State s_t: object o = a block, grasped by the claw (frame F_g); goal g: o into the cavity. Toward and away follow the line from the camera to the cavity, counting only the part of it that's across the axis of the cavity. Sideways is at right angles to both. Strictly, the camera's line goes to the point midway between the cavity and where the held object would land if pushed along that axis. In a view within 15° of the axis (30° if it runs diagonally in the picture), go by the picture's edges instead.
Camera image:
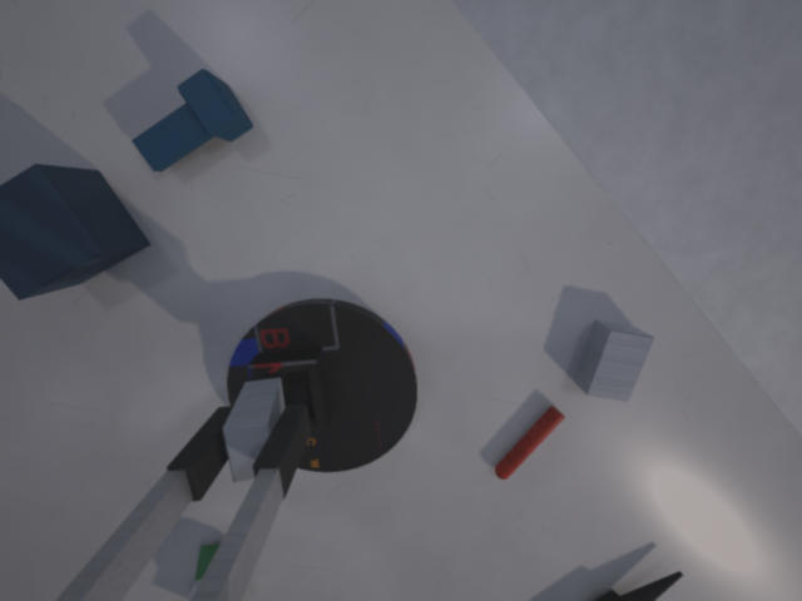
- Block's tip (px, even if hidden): (267, 401)
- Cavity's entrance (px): (288, 400)
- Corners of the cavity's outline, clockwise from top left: (265, 377), (303, 374), (311, 421), (274, 424)
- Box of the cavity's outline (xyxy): [265, 374, 311, 424]
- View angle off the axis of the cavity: 36°
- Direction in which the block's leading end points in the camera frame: [-0.20, -0.23, 0.95]
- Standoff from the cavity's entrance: 4 mm
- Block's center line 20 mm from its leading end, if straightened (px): (247, 432)
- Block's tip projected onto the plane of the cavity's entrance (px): (270, 396)

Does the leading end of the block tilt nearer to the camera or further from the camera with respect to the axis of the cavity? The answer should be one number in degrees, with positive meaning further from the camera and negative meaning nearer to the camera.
8

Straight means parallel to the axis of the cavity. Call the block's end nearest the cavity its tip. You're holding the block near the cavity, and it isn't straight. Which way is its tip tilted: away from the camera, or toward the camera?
away

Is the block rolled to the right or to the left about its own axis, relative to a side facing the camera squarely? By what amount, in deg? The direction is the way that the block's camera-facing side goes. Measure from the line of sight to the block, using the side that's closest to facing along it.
23° left
